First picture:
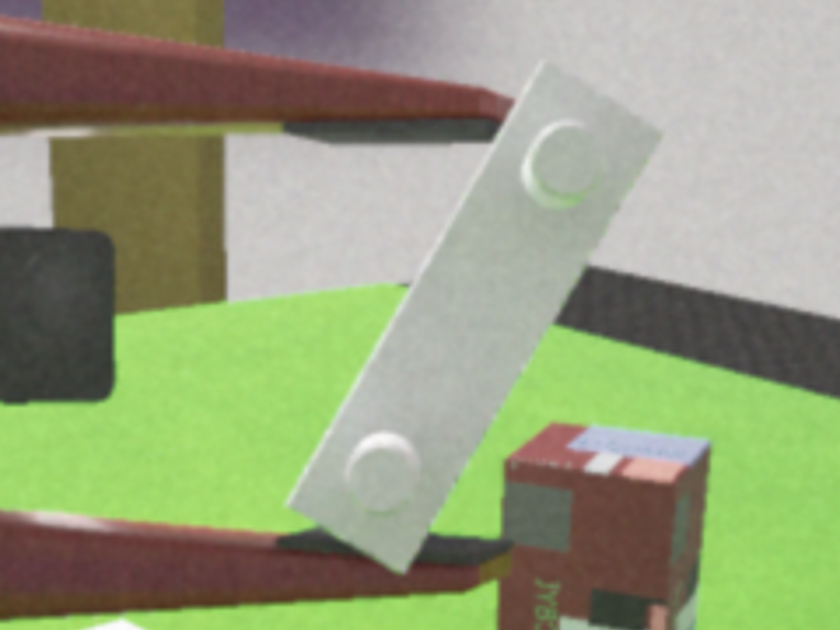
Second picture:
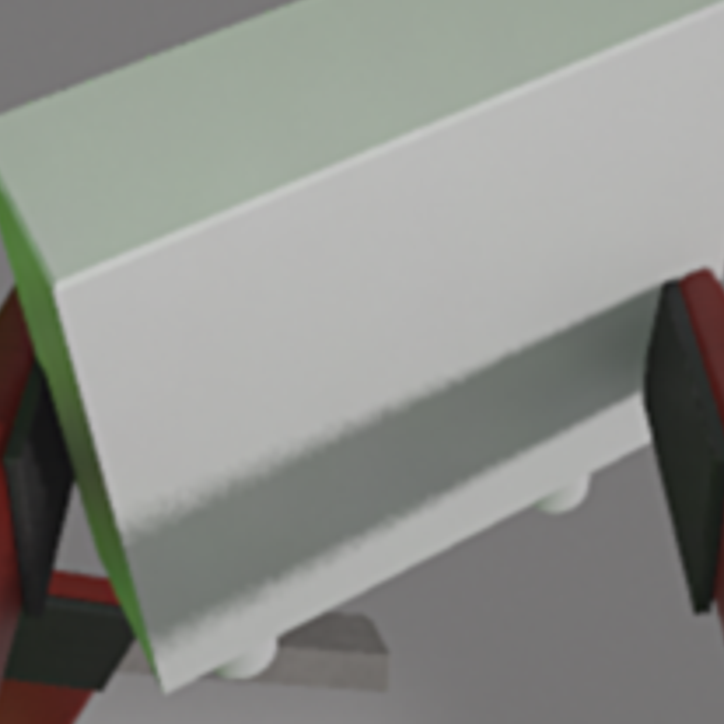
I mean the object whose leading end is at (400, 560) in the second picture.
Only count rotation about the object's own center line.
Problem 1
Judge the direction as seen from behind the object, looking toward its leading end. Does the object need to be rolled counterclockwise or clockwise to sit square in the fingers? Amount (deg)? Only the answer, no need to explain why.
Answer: clockwise, 29°
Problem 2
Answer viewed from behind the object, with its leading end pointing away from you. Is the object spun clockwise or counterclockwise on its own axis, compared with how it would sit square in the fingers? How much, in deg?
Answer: counterclockwise, 29°
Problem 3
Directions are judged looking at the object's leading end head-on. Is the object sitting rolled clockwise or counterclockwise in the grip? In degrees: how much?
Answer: clockwise, 29°
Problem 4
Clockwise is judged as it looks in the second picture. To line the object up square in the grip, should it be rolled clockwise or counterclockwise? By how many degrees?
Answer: clockwise, 29°
